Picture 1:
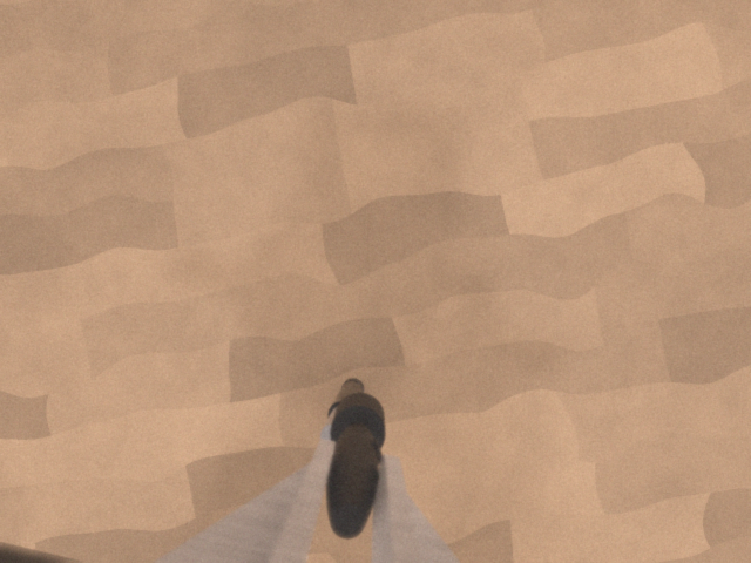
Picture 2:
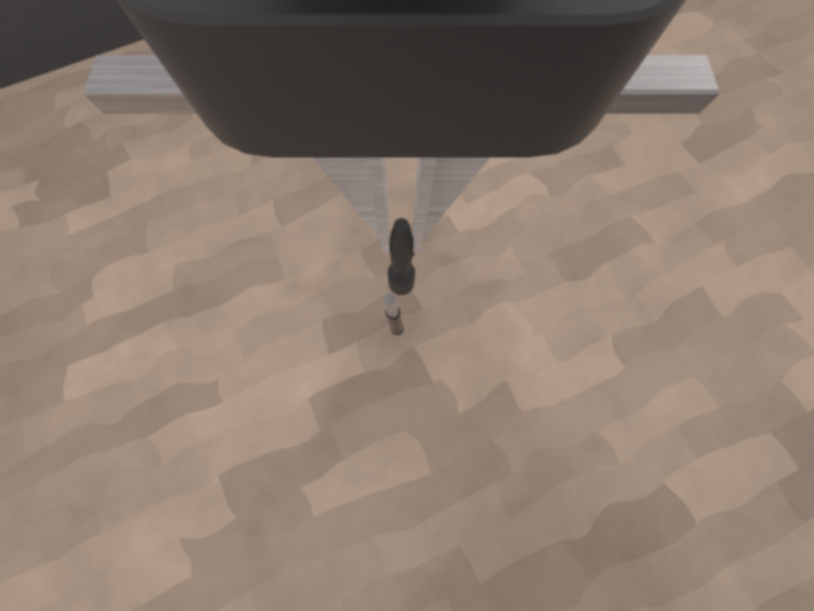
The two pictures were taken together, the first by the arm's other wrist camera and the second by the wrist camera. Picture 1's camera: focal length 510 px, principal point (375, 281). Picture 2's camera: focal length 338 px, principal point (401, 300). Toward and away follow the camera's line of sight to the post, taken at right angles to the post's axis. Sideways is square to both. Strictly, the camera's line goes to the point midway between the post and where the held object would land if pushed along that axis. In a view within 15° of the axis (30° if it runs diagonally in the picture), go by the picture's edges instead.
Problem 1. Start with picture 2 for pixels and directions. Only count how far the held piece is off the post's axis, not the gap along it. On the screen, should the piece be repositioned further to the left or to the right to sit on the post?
It should be repositioned further to the left.

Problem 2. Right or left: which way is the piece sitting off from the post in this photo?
right

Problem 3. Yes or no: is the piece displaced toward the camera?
No

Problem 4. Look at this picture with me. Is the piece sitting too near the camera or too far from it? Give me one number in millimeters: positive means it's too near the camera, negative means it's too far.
-7.2 mm

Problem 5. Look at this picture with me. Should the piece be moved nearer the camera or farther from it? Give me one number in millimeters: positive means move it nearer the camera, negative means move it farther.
+7.2 mm

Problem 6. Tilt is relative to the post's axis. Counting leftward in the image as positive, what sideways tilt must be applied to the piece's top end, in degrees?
2°
